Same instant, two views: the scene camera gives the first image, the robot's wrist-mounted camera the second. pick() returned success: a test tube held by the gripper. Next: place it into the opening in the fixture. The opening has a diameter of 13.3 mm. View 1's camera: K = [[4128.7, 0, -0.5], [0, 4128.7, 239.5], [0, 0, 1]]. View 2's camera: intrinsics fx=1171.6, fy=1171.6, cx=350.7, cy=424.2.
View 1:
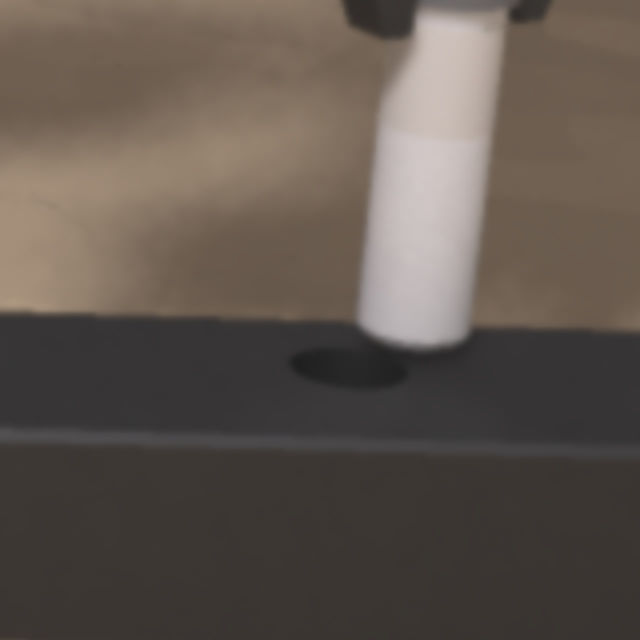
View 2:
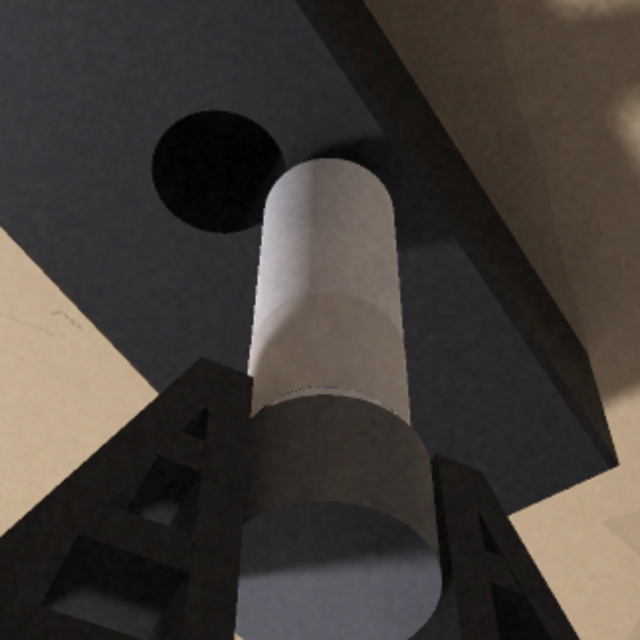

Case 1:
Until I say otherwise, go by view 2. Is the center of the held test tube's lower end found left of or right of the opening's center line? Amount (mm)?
right, 11 mm

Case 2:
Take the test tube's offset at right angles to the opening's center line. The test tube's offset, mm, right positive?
11 mm

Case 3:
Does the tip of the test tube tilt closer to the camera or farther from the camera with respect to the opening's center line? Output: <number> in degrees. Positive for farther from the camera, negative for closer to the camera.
0

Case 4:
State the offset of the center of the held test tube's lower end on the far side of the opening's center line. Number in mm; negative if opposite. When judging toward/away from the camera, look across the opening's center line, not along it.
2

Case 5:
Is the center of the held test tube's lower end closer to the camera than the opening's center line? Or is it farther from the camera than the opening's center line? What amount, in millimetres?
farther, 2 mm
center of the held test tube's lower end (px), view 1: (412, 332)
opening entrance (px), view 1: (348, 368)
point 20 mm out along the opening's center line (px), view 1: (367, 198)
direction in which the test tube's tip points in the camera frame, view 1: [-0.07, 0.95, 0.31]
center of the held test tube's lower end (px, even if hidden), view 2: (329, 212)
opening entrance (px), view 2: (219, 174)
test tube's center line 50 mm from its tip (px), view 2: (325, 580)
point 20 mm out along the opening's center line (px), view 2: (201, 281)
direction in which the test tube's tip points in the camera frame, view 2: [-0.01, -0.63, 0.78]
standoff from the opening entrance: 2 mm
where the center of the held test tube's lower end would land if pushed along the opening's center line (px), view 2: (329, 203)
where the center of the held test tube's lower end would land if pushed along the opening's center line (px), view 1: (410, 348)

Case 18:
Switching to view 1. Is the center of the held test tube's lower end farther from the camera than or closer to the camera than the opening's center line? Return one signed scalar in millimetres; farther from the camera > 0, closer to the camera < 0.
9

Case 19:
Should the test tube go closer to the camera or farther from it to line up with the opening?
Closer
